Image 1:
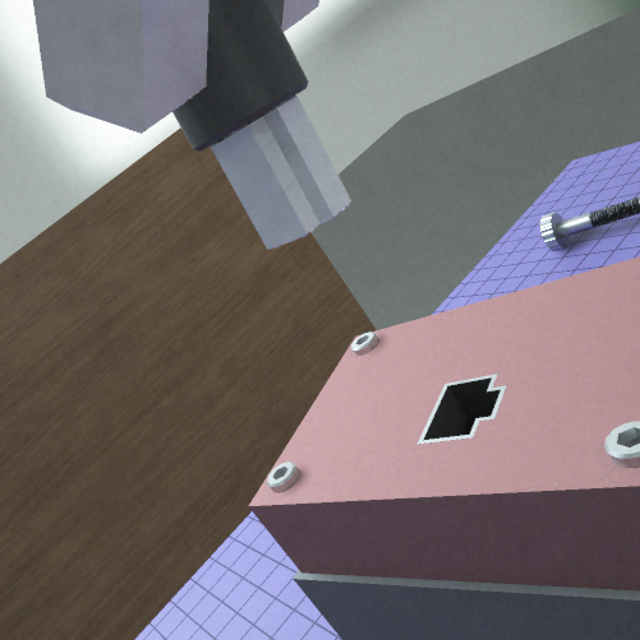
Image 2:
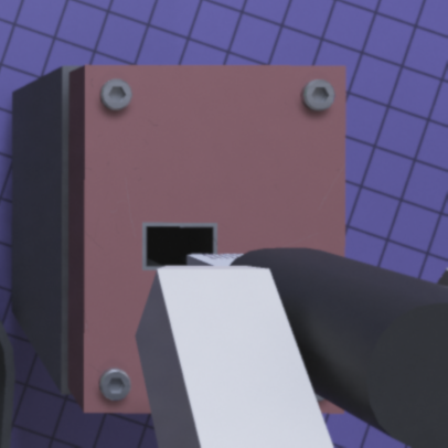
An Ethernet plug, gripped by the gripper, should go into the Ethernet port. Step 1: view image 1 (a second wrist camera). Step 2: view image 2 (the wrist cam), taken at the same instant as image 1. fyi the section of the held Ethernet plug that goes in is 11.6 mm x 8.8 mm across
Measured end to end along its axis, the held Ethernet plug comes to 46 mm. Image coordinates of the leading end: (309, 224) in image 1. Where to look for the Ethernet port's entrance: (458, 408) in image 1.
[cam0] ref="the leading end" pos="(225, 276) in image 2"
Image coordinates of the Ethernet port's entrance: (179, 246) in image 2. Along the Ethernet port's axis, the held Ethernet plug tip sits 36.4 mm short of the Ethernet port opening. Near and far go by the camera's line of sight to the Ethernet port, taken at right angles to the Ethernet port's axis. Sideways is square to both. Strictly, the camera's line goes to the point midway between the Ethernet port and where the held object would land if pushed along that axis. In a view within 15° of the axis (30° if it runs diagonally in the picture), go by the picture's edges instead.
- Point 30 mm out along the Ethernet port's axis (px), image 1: (349, 245)
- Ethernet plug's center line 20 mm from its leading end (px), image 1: (233, 83)
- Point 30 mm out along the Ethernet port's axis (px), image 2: (242, 270)
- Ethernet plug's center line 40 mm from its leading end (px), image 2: (418, 358)
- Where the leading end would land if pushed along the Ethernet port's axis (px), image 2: (153, 246)
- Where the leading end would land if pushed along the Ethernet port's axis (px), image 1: (448, 431)

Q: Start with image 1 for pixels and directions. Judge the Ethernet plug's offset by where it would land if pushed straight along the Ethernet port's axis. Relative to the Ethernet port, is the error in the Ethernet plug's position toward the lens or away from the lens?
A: Toward the lens

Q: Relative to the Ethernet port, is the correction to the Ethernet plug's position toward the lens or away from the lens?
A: Away from the lens

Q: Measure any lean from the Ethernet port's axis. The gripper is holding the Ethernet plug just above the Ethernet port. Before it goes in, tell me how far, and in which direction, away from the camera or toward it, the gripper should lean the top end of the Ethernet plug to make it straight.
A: 3 degrees, toward the camera

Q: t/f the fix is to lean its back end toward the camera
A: true

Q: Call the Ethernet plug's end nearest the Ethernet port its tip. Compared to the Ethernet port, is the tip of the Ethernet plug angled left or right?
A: Left.

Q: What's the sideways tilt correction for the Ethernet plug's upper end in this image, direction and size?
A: Left, 5°

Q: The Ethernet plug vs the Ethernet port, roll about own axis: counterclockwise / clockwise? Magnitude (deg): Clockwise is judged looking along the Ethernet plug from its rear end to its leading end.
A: 0 degrees

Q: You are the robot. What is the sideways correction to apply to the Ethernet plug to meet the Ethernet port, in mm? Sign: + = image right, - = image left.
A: +3 mm

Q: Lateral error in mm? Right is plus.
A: -3 mm
